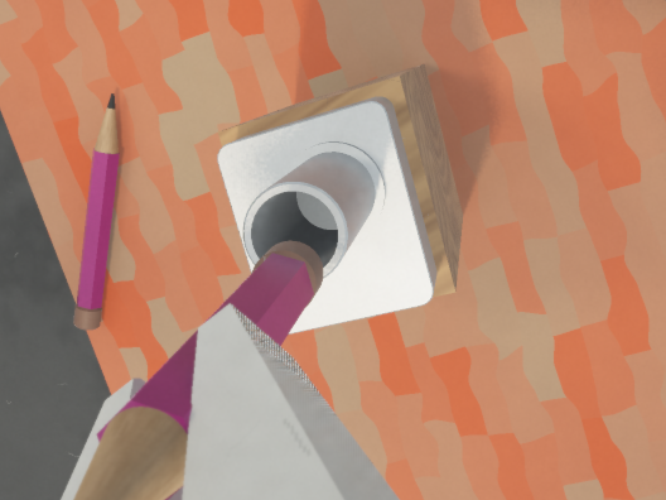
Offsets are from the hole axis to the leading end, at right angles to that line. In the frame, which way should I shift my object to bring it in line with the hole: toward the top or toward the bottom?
top

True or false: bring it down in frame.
False

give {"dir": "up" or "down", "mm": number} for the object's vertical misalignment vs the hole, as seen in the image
{"dir": "down", "mm": 4.0}

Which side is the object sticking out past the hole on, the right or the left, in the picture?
right

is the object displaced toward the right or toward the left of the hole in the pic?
toward the right

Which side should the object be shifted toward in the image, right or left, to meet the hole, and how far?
Left, 1.8 mm
